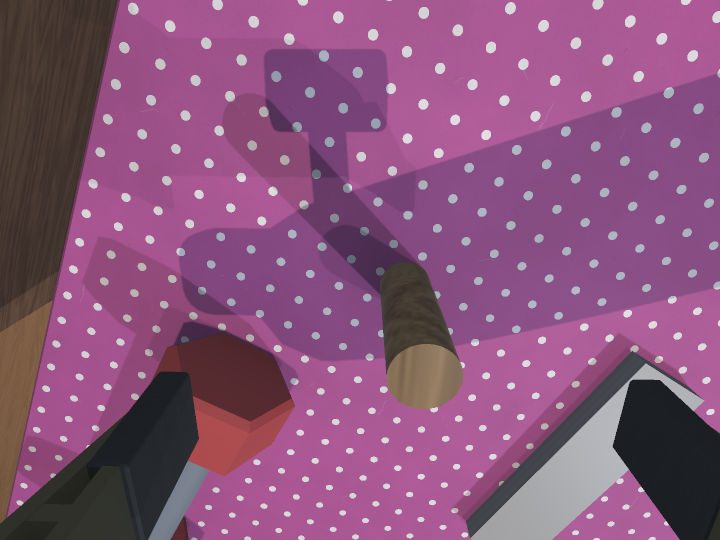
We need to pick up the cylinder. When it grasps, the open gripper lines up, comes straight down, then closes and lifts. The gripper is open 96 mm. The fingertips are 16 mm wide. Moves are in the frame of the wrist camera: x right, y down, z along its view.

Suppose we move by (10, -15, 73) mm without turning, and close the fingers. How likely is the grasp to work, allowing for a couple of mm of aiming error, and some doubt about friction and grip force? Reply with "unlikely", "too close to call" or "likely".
likely

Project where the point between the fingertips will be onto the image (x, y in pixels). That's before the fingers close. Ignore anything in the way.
(411, 313)

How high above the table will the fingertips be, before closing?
46 mm

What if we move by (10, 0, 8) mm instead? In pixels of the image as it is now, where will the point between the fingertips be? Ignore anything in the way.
(445, 400)

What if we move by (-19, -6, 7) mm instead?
(323, 375)
